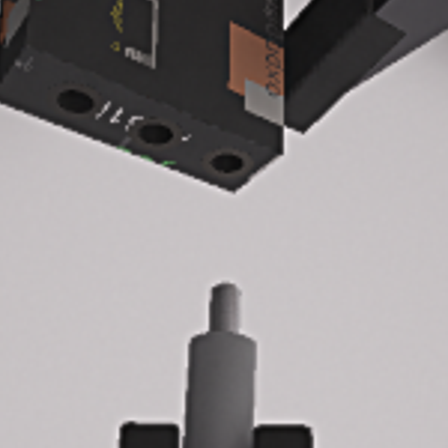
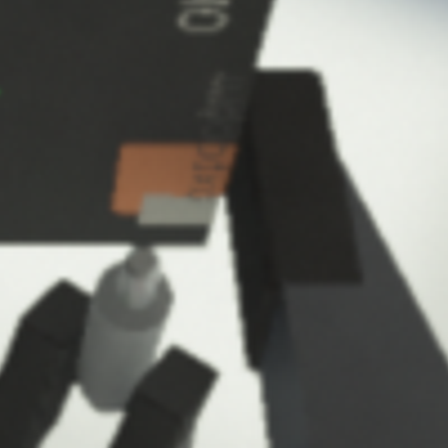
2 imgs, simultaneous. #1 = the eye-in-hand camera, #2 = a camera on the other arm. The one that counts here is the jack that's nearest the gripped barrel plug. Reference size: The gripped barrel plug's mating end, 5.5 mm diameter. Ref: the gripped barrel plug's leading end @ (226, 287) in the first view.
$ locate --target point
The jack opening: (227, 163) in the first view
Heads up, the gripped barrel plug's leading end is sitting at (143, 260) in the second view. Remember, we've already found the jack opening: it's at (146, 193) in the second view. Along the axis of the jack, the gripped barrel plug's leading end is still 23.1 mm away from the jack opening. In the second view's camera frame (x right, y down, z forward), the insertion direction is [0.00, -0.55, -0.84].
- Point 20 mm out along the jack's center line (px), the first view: (226, 262)
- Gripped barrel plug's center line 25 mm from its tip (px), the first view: (219, 421)
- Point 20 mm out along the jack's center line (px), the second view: (132, 267)
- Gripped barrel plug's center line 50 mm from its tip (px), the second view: (107, 393)
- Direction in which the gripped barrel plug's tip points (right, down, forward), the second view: [0.03, -0.54, -0.84]
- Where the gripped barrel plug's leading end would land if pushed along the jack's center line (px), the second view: (160, 174)
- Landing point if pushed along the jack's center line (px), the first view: (227, 173)

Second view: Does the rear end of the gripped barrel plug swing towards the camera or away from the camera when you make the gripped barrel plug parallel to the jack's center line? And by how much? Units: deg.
0°

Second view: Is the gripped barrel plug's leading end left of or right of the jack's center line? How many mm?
Right, 1 mm

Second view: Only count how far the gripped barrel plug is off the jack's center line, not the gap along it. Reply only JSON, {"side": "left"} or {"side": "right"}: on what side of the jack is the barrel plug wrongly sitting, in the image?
{"side": "right"}

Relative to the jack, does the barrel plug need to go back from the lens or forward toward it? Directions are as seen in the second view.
Forward toward the lens, 3 mm.

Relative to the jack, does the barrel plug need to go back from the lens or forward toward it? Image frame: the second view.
Forward toward the lens, 3 mm.
